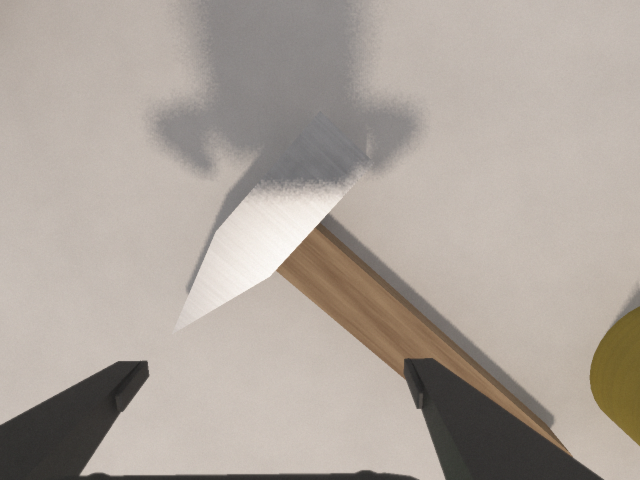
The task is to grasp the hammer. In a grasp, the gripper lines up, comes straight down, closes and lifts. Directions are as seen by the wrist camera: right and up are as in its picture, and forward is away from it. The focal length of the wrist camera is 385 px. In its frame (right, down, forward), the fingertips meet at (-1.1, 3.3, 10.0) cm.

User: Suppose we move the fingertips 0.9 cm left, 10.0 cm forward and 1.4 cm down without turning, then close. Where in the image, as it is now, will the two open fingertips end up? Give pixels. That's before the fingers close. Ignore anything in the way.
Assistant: (217, 331) and (344, 330)

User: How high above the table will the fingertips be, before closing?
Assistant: 1.2 cm

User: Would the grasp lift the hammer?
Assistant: No.

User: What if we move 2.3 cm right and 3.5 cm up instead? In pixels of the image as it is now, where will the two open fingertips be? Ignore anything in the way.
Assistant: (238, 231) and (492, 229)

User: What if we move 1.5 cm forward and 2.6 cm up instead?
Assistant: (171, 262) and (392, 260)
